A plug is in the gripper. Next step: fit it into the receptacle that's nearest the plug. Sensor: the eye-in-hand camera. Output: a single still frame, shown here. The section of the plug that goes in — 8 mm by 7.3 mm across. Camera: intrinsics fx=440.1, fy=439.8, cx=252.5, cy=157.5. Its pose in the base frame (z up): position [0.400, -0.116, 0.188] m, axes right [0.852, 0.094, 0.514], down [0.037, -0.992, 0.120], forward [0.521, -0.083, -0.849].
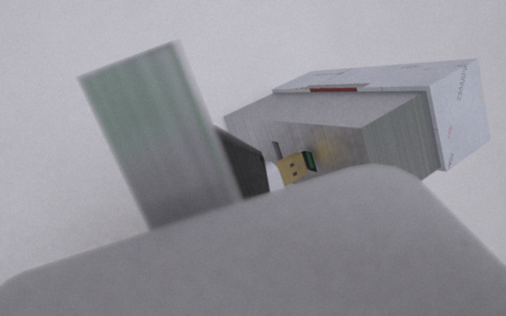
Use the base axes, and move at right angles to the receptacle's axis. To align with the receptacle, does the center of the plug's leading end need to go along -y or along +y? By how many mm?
1.0 mm -y
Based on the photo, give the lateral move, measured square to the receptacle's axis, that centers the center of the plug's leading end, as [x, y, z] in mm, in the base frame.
[0.5, -1.0, 0.8]
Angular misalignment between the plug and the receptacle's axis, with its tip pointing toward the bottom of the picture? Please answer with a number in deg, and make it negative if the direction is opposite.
0.0
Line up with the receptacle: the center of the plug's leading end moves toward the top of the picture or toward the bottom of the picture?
Down
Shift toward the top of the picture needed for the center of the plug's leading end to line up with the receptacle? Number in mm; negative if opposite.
-1.3
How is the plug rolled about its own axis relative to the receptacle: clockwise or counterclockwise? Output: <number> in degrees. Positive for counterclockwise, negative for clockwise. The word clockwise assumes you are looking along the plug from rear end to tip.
2.4
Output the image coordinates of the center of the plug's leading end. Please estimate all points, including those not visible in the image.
[299, 161]
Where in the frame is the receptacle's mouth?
[308, 160]
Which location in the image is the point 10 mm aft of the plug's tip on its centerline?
[278, 173]
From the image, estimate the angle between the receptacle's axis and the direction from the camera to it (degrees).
58.9
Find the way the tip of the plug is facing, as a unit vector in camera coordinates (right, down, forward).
[0.80, -0.43, 0.42]
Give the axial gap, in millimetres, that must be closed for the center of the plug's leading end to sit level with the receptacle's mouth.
3.2 mm
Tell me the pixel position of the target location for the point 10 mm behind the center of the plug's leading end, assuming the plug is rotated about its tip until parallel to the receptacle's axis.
[278, 173]
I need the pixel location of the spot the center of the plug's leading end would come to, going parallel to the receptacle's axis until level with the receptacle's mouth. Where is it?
[305, 158]
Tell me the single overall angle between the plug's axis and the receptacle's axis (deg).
0.0
